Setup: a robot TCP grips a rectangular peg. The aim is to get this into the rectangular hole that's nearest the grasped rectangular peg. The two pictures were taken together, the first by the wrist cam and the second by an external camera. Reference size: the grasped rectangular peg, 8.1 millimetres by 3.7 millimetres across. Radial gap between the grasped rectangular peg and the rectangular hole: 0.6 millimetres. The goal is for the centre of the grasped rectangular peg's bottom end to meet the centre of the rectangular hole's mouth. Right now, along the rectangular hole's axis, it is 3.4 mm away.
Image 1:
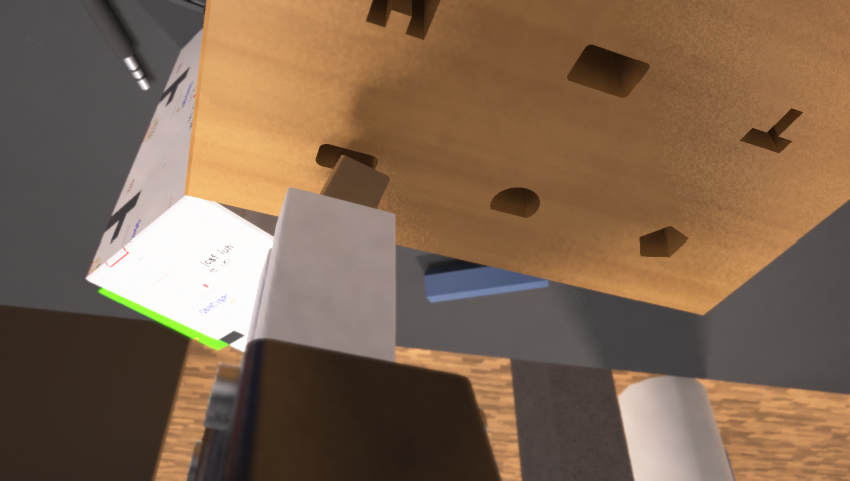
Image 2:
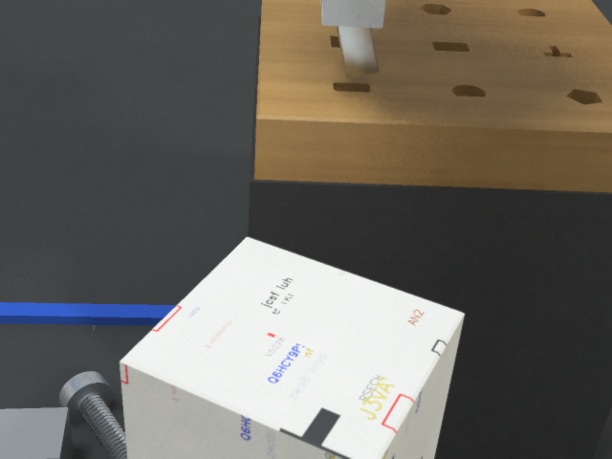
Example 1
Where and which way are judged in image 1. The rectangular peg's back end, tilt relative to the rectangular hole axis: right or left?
Left
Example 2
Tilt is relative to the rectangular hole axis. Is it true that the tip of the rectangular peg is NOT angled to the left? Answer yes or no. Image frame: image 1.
yes
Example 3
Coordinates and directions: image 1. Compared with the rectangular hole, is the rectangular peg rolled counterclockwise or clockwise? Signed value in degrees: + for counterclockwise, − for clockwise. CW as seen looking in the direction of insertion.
-1.1
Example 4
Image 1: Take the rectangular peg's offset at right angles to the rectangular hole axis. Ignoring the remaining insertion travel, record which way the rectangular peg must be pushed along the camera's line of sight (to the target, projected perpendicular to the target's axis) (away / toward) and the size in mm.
Away, 1.0 mm
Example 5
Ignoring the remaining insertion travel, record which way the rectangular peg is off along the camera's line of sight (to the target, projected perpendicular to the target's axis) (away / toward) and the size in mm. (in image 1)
Toward, 1.0 mm
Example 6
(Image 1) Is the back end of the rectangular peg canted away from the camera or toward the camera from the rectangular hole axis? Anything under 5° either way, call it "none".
none
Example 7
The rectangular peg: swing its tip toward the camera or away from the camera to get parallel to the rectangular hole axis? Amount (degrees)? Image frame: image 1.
Toward, 2.1°
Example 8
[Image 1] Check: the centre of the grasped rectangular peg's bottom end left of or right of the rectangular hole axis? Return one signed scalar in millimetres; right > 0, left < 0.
2.6
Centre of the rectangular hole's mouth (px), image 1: (346, 161)
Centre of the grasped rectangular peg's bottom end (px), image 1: (362, 174)
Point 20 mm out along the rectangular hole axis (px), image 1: (334, 264)
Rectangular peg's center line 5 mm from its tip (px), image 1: (351, 195)
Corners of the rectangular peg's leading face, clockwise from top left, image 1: (341, 153), (391, 177), (383, 193), (334, 170)
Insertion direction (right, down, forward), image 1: [0.00, -0.77, 0.64]
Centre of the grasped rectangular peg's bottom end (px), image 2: (362, 72)
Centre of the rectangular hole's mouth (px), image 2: (351, 87)
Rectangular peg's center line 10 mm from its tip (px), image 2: (355, 34)
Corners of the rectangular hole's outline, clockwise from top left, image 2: (332, 82), (369, 83), (371, 92), (333, 90)
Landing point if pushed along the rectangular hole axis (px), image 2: (361, 85)
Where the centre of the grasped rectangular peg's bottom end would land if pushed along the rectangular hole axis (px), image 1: (364, 158)
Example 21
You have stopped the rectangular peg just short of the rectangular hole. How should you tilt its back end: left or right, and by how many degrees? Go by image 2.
Right, 14.8°
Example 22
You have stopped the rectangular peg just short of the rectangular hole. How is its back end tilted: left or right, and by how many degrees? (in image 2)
Left, 14.8°
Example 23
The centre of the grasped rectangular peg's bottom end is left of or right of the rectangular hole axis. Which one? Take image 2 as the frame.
Right
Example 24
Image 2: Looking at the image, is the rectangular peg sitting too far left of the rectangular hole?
No
